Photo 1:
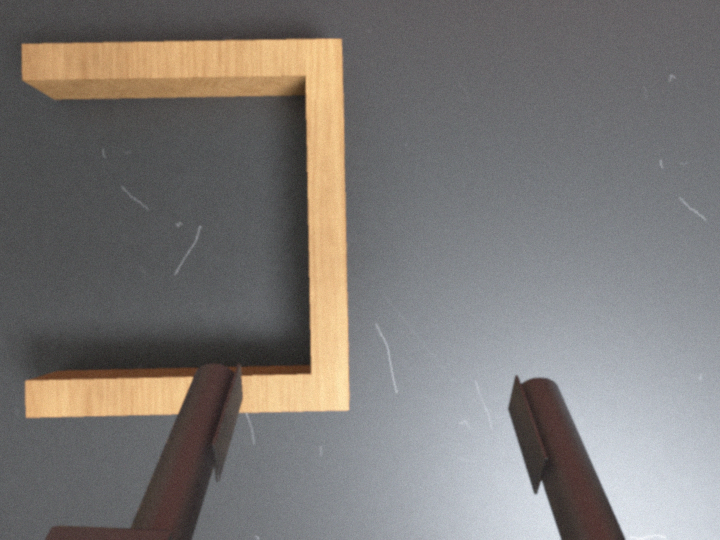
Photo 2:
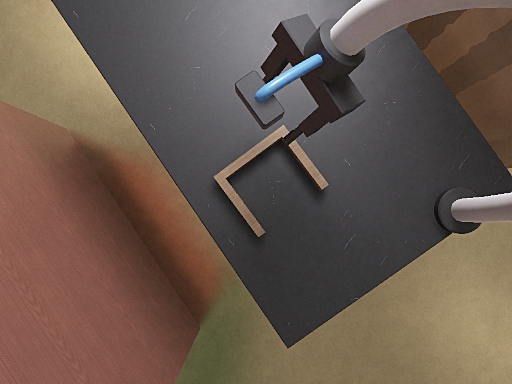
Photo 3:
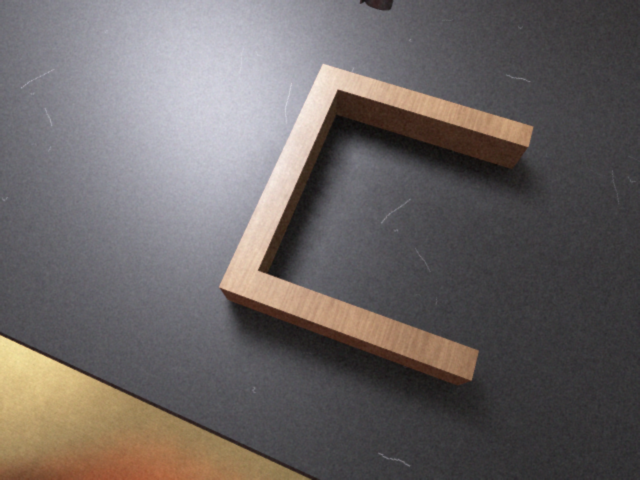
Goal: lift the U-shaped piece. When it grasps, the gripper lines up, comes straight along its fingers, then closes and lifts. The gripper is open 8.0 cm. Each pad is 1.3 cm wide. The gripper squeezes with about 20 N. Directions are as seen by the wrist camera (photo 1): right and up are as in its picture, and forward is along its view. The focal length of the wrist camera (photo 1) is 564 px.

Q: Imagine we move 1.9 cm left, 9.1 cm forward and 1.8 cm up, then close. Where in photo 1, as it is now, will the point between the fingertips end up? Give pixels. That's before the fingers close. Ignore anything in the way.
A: (329, 307)

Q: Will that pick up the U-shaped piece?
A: Yes

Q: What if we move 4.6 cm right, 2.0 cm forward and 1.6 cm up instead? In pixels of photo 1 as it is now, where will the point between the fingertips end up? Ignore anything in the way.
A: (513, 327)

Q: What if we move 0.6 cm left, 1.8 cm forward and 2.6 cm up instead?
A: (358, 296)
